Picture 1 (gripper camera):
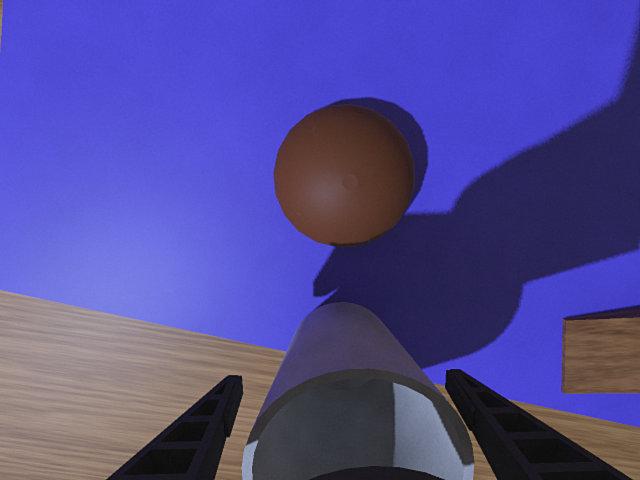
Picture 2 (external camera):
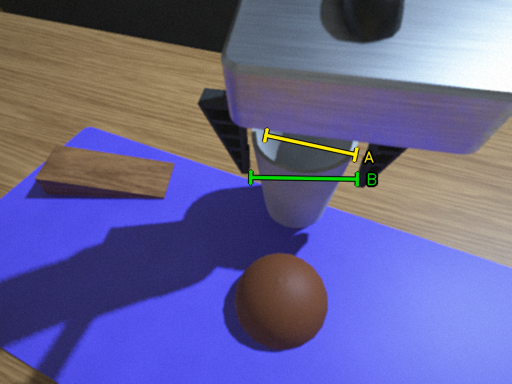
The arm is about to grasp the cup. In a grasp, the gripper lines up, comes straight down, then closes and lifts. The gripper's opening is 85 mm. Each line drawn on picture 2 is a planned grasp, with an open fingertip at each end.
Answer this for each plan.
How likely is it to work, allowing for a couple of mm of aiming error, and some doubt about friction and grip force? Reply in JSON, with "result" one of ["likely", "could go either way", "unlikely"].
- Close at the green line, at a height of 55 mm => {"result": "likely"}
